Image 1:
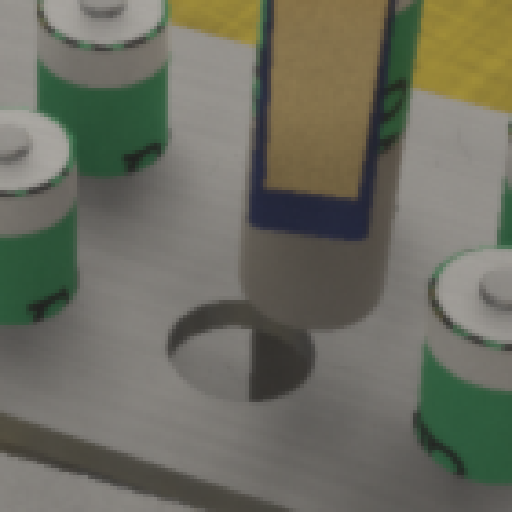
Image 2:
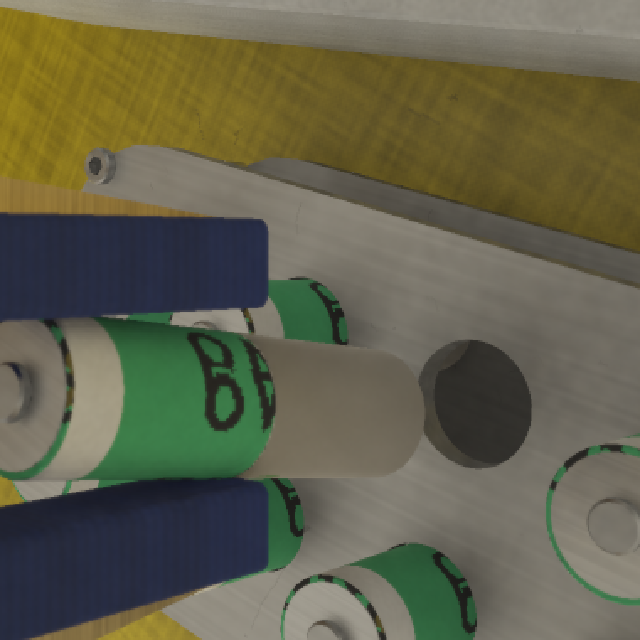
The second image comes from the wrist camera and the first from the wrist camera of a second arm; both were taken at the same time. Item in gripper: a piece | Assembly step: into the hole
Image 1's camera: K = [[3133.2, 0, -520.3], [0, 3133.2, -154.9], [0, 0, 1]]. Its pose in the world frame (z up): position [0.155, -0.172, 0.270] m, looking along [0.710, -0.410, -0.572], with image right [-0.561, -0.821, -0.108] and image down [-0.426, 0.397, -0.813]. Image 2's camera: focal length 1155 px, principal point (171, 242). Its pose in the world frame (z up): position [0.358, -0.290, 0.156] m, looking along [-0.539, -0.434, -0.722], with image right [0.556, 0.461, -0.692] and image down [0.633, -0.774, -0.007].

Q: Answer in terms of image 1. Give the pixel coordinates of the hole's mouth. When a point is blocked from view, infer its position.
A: (240, 350)

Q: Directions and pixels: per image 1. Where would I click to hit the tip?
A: (310, 277)

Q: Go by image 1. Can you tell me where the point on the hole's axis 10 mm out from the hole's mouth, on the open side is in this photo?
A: (243, 278)

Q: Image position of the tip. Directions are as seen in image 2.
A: (372, 412)

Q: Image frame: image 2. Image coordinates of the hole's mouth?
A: (471, 403)

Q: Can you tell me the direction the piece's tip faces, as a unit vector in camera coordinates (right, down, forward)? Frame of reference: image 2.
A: [0.71, 0.13, 0.69]

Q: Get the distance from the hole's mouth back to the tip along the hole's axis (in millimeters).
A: 10.6

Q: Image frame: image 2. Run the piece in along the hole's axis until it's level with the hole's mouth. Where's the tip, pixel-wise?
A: (423, 404)

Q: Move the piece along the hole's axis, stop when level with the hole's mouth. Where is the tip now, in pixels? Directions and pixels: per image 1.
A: (306, 353)

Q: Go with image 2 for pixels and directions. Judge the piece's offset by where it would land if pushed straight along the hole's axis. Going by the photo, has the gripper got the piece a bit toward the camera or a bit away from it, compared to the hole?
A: A bit away from the camera, 6.4 mm.

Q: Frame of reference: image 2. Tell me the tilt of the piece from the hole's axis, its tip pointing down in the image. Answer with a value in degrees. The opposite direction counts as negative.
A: +8

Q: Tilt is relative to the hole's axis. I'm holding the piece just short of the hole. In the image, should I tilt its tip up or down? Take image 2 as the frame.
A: Up
